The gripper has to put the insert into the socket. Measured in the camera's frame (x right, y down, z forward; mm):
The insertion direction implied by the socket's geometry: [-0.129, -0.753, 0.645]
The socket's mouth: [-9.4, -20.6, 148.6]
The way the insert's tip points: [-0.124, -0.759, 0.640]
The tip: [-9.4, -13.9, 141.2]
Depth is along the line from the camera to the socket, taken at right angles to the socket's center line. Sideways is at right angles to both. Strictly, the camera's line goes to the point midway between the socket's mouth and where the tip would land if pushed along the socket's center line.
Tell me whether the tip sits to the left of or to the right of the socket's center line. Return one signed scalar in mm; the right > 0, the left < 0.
-1.2

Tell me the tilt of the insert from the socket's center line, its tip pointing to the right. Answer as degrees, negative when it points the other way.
0

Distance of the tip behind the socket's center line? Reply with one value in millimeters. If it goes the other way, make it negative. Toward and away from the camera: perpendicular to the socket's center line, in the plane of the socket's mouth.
-1.3

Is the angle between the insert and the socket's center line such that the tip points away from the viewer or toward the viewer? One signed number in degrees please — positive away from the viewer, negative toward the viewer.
0
